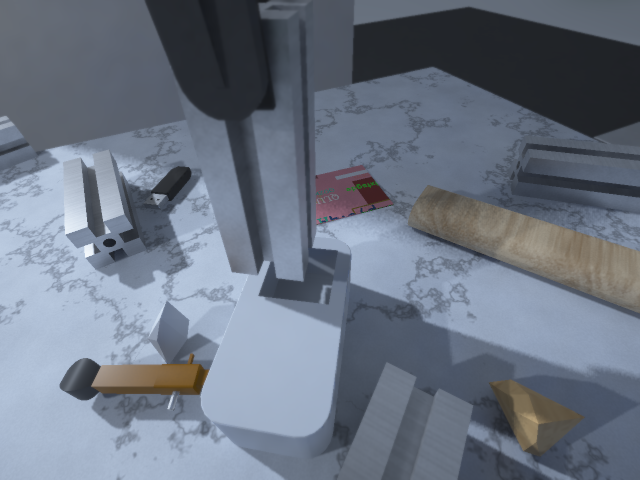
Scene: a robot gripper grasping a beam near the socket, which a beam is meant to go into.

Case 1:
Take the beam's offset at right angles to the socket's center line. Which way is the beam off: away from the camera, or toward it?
away
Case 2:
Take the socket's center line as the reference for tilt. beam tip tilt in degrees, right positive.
-3
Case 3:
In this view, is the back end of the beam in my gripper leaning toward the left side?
No
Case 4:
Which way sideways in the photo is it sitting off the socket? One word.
left
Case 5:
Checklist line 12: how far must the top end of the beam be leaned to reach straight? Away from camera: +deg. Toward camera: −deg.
-2°
